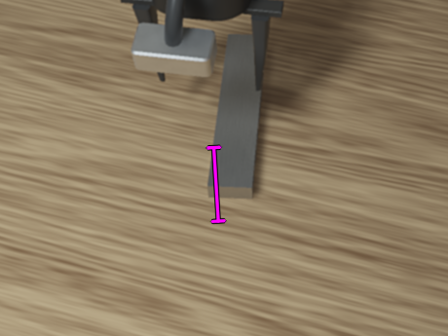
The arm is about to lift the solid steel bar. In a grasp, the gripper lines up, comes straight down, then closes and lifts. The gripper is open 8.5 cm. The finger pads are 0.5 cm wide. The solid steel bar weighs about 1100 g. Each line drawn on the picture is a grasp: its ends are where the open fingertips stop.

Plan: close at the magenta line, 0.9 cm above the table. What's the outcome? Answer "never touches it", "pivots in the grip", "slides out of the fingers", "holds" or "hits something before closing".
hits something before closing
